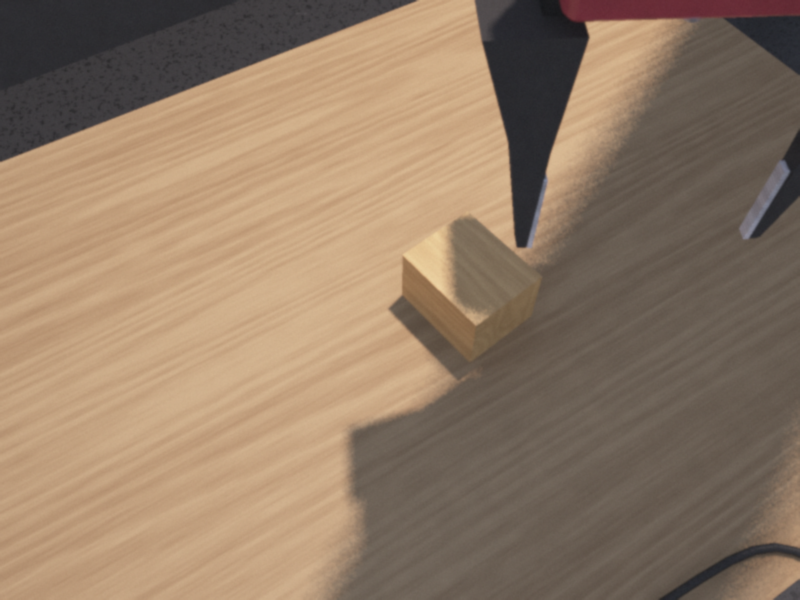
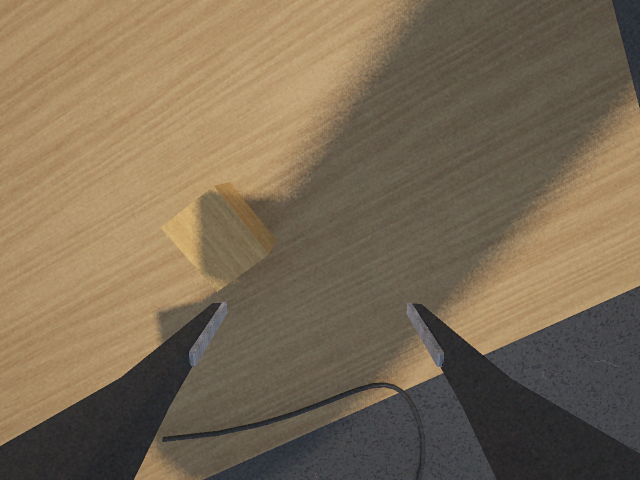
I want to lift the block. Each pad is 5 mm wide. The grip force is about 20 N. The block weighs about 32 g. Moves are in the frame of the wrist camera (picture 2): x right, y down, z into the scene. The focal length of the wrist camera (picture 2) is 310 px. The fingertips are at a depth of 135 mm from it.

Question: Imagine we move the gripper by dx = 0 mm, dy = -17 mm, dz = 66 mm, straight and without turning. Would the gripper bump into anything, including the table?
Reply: Yes.
